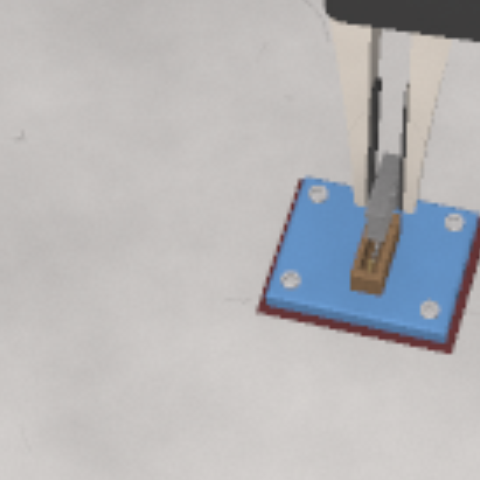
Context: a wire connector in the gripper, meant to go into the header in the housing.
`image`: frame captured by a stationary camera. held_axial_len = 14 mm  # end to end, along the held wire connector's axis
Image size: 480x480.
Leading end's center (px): x=384, y=213
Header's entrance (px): x=375, y=243
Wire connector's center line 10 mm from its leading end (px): x=384, y=193
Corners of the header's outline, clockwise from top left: x=375, y=214, x=392, y=218, x=375, y=273, x=358, y=269
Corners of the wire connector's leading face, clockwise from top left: x=384, y=183, x=401, y=187, x=383, y=243, x=366, y=239
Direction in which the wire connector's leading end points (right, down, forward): [-0.06, 0.47, 0.88]
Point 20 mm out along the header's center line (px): x=373, y=204
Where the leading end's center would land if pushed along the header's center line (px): x=385, y=246
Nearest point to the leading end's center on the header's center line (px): x=373, y=210
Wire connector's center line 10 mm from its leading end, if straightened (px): x=382, y=192

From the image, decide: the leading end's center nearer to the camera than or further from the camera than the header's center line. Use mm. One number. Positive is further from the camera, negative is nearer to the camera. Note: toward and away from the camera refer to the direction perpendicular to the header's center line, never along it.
-1.1

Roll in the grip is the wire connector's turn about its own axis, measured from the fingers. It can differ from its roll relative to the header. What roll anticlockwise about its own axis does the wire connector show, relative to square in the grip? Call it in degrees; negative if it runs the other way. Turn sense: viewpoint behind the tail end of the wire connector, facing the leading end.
-5

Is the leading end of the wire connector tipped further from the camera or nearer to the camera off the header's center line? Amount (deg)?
Further, 1°

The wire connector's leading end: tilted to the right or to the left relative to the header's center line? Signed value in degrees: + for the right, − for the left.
-2

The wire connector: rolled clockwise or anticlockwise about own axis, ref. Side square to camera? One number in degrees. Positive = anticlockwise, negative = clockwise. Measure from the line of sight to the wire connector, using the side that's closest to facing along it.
-15
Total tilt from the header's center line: 2°
